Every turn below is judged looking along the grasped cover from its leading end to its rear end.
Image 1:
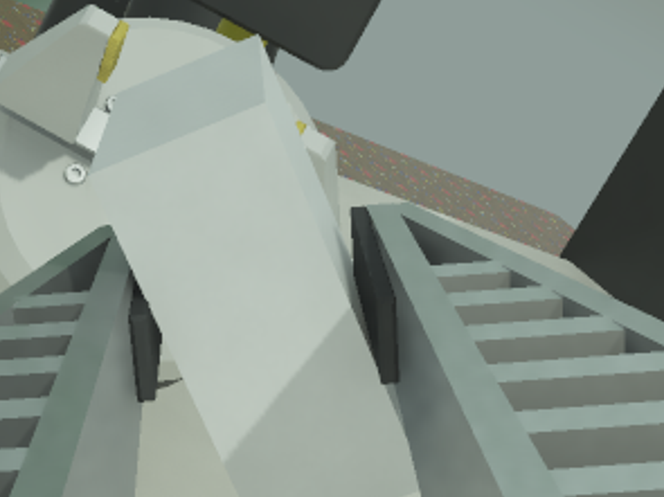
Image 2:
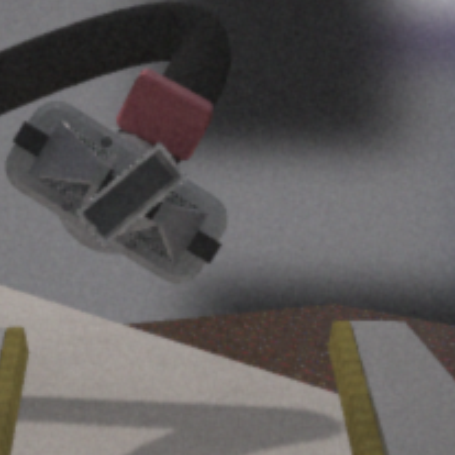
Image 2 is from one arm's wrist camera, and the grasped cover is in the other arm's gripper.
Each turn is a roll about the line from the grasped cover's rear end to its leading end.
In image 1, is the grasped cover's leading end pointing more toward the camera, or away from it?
away

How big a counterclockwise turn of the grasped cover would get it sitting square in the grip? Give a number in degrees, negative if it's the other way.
18.4

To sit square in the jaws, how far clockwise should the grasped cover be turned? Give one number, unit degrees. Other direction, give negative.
-18.4
